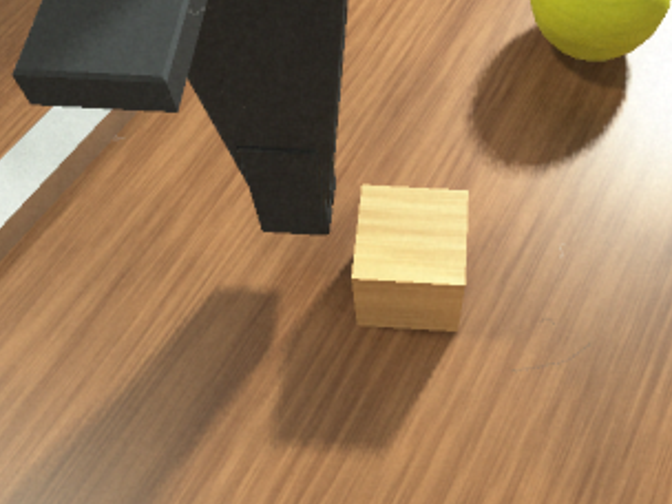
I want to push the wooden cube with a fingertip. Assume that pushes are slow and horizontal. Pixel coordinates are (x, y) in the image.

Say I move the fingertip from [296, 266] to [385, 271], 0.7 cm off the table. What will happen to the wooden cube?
It slides along with almost no turn.
